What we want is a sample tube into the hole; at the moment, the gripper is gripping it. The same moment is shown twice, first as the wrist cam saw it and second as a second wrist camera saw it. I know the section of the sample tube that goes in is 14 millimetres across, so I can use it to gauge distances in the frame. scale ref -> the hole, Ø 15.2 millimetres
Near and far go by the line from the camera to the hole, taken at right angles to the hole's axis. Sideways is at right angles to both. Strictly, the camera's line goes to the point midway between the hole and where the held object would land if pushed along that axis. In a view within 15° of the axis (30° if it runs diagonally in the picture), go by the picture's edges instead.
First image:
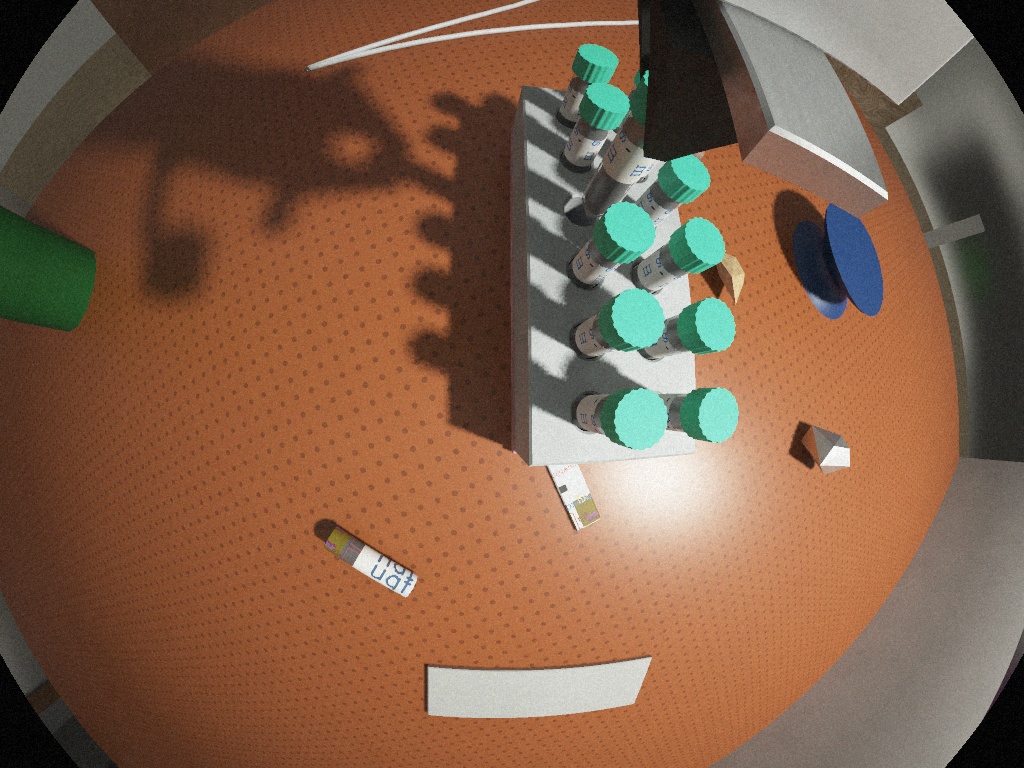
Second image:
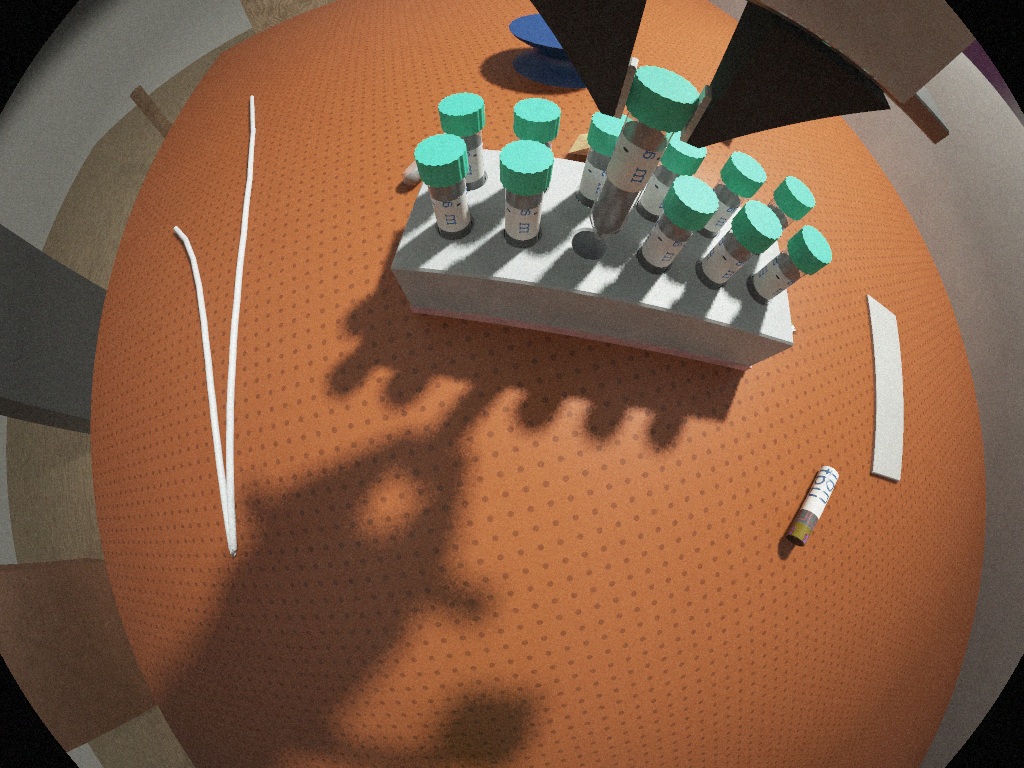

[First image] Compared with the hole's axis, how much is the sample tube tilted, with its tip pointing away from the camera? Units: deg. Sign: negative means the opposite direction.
2.5
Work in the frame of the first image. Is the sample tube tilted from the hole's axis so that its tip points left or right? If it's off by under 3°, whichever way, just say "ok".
ok
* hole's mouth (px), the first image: (581, 210)
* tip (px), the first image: (589, 214)
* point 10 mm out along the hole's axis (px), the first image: (588, 199)
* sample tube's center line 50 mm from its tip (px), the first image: (635, 147)
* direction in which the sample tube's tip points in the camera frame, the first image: [-0.09, 0.00, 1.00]
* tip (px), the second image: (598, 236)
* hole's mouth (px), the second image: (589, 243)
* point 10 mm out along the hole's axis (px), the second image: (594, 229)
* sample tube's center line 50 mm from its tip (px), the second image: (637, 153)
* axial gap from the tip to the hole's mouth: 2.8 mm
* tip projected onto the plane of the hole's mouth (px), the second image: (597, 240)
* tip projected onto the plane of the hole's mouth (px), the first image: (587, 217)
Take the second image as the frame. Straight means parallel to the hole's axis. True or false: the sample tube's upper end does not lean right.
false
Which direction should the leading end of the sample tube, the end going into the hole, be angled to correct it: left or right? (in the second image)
right
